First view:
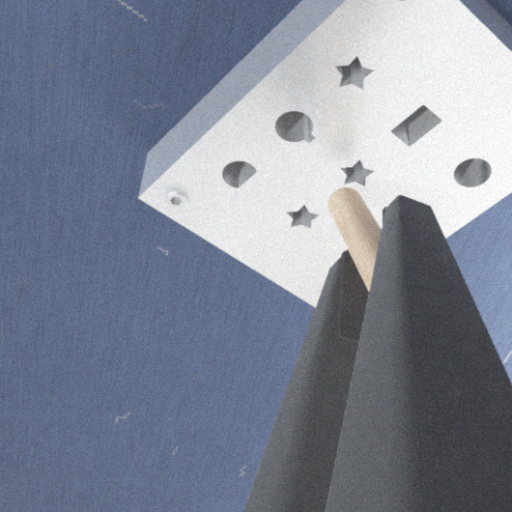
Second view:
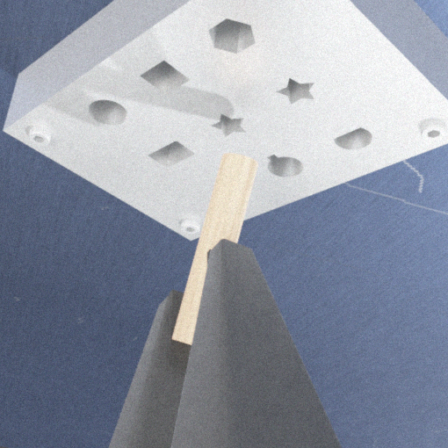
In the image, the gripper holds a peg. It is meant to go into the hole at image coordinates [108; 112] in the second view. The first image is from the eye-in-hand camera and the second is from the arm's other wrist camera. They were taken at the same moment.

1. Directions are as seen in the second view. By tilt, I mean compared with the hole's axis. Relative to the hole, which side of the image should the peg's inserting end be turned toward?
Left
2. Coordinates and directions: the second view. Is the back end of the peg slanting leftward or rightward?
It slants leftward.
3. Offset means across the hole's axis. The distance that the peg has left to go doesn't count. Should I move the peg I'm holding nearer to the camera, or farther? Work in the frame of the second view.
I should move it farther.
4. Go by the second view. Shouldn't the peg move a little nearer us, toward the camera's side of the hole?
No
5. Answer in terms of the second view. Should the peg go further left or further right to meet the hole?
left
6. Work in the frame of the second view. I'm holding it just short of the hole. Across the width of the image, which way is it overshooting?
To the right.
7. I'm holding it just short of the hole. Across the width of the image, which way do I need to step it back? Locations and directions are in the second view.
To the left.
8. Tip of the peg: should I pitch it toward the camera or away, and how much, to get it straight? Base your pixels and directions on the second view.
Away, 20°
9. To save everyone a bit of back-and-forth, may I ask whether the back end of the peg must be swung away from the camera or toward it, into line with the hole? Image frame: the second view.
Toward
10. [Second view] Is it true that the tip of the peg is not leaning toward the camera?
No
